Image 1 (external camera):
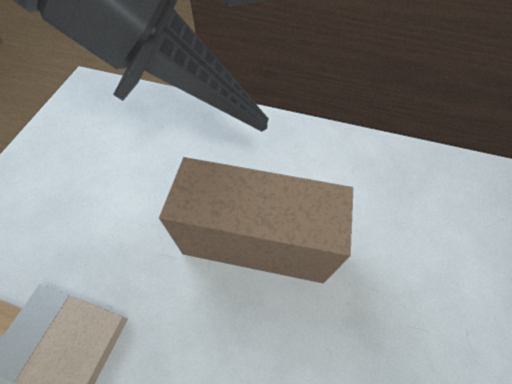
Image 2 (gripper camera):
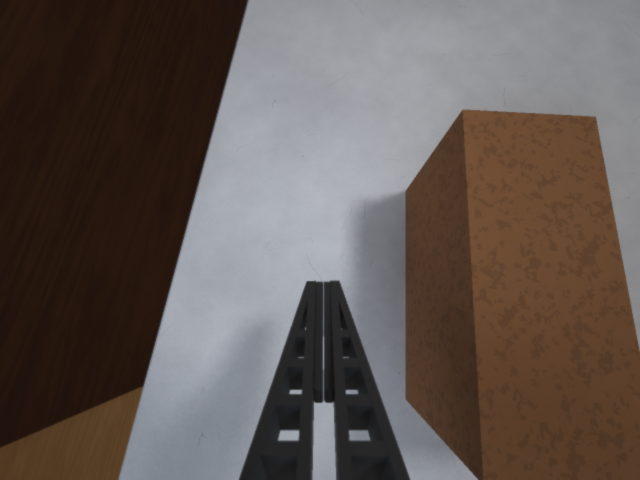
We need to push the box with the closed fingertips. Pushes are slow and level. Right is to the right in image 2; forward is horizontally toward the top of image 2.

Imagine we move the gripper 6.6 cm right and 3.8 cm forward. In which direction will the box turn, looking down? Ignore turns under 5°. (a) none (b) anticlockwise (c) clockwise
c
